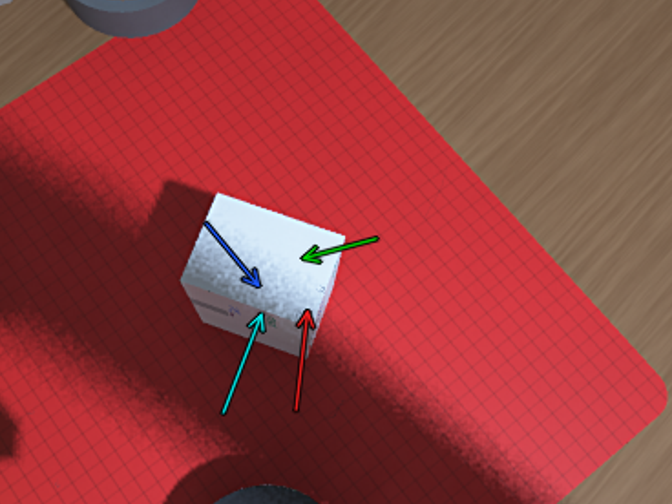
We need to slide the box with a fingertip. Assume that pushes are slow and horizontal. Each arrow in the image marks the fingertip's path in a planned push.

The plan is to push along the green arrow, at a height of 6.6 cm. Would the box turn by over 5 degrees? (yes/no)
no
